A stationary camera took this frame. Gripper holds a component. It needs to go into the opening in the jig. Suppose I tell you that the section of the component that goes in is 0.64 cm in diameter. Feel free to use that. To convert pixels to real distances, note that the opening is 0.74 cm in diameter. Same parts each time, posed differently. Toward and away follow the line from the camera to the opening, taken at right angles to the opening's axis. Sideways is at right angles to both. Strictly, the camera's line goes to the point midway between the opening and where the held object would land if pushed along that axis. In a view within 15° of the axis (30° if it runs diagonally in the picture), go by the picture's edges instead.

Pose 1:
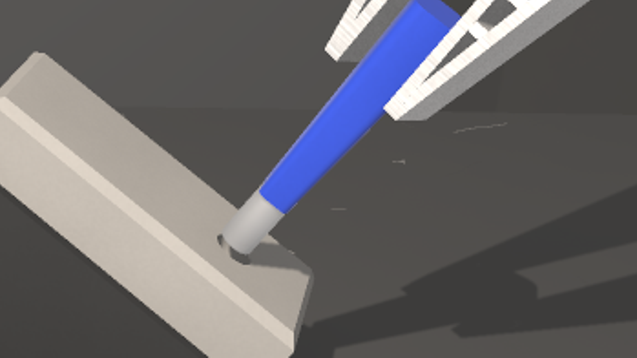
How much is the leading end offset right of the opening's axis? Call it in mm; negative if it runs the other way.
-1

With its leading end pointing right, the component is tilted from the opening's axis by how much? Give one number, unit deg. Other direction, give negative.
0

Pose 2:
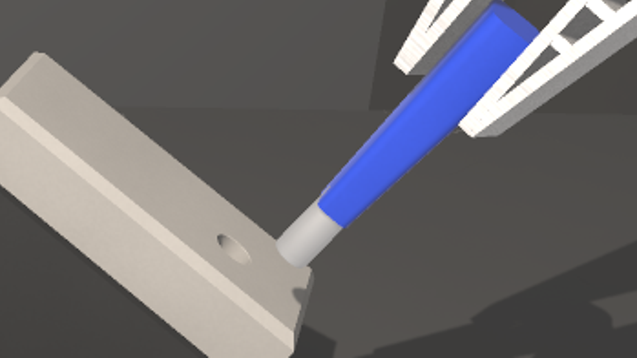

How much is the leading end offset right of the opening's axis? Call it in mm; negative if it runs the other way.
8

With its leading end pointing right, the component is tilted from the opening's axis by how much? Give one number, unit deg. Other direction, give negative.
-2

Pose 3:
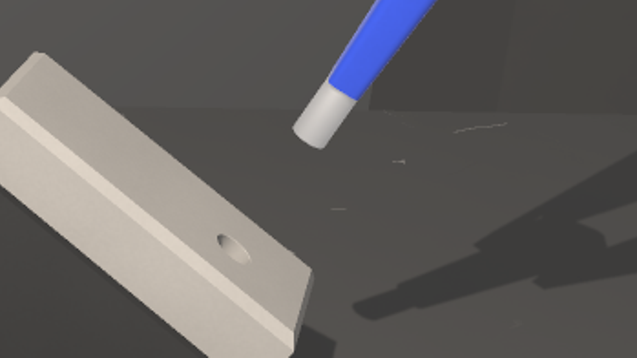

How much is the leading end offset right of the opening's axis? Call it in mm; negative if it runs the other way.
-3

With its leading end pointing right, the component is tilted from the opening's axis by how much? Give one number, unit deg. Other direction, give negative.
6

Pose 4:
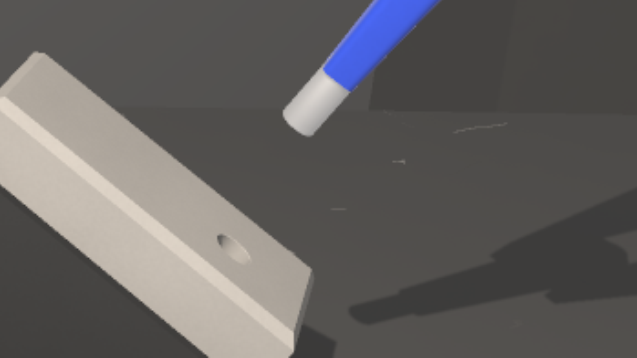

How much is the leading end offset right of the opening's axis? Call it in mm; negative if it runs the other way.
-6

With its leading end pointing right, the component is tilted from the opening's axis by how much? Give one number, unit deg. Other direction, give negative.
0

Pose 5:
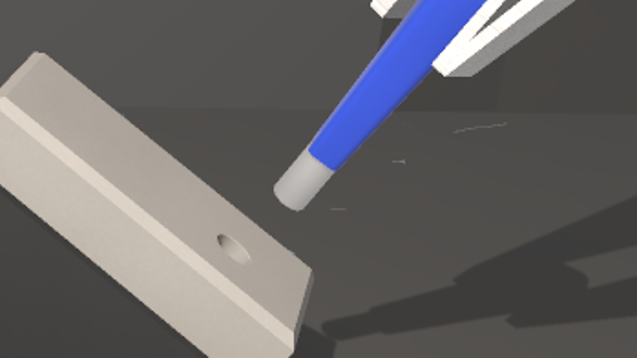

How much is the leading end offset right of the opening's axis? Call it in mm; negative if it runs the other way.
1

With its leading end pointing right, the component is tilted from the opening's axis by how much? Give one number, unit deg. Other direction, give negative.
1

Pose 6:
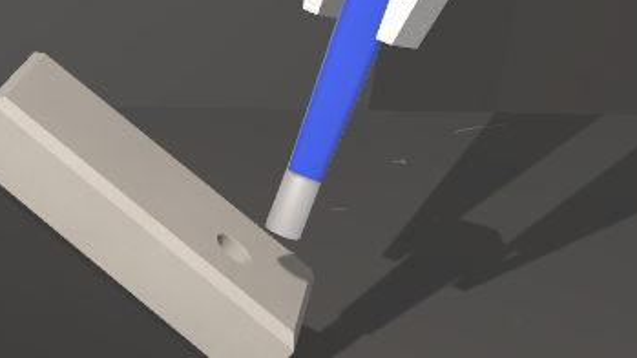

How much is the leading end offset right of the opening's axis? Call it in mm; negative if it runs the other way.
4

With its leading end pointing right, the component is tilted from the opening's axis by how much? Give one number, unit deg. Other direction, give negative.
20

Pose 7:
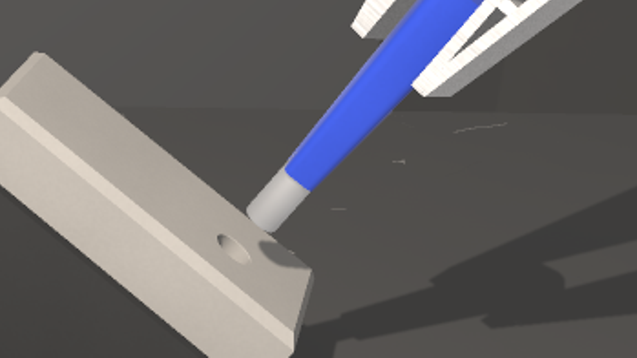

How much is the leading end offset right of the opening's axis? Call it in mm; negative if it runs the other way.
0

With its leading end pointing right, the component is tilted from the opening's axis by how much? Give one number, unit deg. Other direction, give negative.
0

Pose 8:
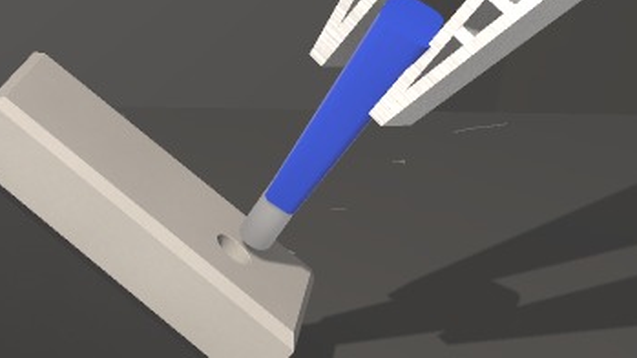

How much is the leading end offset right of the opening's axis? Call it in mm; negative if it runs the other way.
1

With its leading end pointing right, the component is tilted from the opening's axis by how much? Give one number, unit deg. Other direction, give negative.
5
